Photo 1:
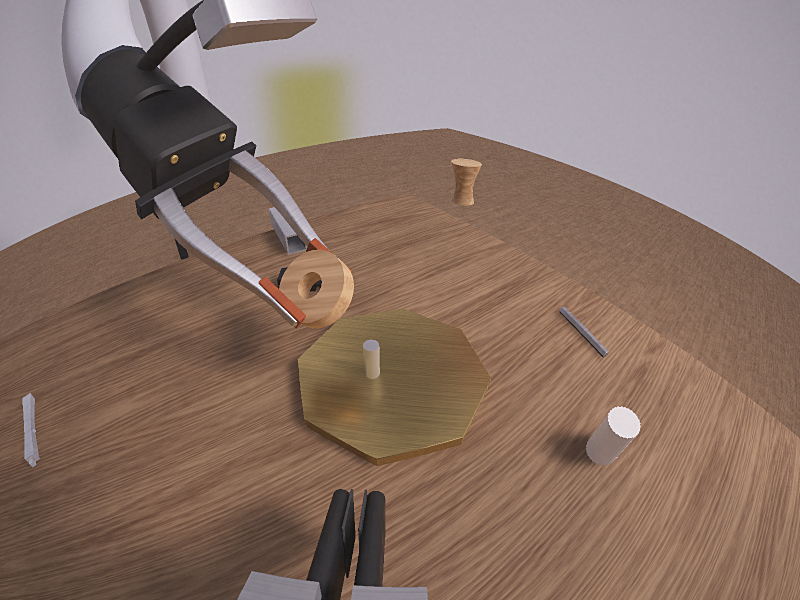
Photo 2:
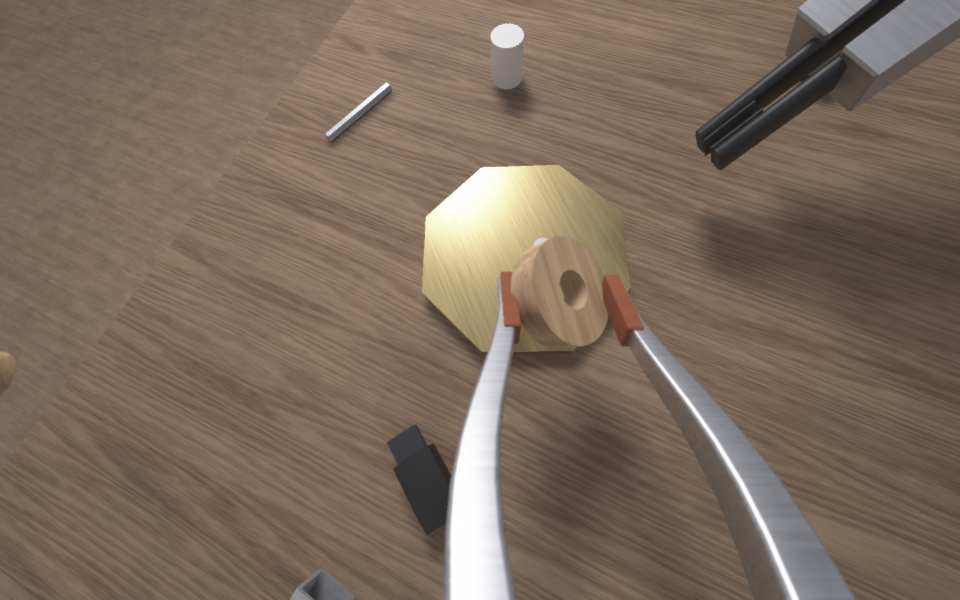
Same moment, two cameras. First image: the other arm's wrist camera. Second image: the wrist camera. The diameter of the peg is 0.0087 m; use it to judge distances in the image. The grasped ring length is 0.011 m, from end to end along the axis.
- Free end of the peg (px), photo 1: x=371, y=345
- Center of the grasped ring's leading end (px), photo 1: x=320, y=292
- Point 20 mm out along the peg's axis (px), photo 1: x=369, y=316
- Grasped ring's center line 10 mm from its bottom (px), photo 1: x=310, y=286
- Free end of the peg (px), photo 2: x=542, y=246
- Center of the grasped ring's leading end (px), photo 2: x=550, y=296
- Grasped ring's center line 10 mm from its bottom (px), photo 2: x=571, y=290
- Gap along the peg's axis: 23 mm
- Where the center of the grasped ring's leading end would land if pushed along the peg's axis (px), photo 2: x=544, y=312
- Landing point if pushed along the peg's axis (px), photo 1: x=325, y=324
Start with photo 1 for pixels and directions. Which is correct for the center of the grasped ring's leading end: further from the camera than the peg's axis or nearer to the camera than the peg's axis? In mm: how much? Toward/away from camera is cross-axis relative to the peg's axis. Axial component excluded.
Further, 21 mm
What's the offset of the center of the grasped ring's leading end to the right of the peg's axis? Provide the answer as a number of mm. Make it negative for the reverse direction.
-24
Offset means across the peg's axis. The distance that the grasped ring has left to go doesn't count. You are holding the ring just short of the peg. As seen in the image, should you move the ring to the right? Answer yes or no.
Yes
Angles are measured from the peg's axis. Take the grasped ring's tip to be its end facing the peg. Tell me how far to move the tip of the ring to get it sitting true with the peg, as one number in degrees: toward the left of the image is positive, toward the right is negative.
25°
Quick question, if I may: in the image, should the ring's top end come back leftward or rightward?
It should come back 25° rightward.
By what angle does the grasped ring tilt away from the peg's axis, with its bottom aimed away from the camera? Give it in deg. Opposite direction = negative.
31
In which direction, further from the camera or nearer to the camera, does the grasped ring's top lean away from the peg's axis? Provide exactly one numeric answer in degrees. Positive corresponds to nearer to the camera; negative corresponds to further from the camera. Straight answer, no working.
31
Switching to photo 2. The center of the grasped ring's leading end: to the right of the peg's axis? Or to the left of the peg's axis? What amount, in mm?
Right, 9 mm
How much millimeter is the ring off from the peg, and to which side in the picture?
9 mm to the right
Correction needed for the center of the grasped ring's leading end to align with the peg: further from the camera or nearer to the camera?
Further
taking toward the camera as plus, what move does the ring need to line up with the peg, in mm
-31 mm
